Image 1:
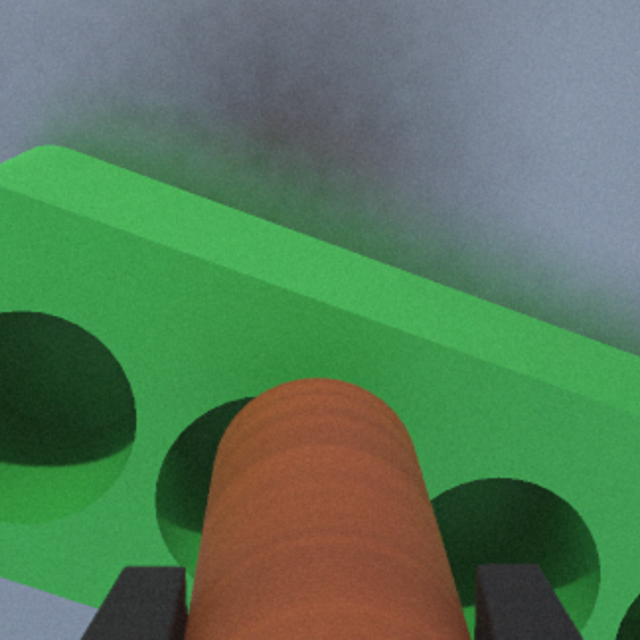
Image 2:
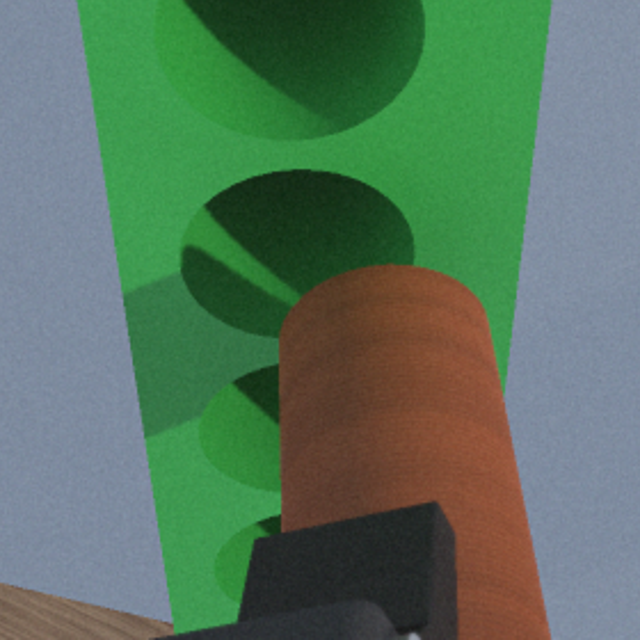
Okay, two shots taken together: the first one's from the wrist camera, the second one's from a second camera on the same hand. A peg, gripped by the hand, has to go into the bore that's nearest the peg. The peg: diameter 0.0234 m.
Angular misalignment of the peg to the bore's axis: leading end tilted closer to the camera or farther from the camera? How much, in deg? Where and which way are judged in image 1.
0.0°

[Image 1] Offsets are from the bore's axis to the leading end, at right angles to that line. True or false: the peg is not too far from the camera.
True

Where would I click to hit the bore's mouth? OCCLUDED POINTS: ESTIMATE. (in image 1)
[264, 500]

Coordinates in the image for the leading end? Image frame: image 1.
[315, 469]

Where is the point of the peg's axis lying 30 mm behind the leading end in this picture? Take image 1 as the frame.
[324, 612]

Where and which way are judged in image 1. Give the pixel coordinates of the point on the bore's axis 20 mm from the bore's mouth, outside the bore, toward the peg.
[259, 585]

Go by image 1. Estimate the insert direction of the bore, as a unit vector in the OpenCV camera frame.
[-0.04, -0.13, 0.99]

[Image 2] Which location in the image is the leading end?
[383, 326]

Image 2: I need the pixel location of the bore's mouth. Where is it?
[298, 259]

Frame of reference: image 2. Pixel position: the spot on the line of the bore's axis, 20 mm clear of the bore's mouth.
[302, 397]

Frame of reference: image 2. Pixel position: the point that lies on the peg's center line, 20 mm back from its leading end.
[399, 477]

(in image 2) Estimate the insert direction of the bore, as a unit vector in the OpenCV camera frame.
[-0.10, -0.60, 0.80]

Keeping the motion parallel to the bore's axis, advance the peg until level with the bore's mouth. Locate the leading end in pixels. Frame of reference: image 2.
[377, 274]

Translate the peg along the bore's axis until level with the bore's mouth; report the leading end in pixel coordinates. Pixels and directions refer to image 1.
[314, 441]

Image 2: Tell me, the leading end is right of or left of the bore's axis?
right

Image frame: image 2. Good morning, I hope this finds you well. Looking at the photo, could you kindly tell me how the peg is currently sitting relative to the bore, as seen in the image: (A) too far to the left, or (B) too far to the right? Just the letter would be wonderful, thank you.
B

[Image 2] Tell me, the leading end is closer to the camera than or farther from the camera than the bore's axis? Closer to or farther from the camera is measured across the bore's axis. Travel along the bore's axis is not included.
farther

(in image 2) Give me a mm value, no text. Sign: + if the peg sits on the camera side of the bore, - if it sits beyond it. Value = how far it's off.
-4
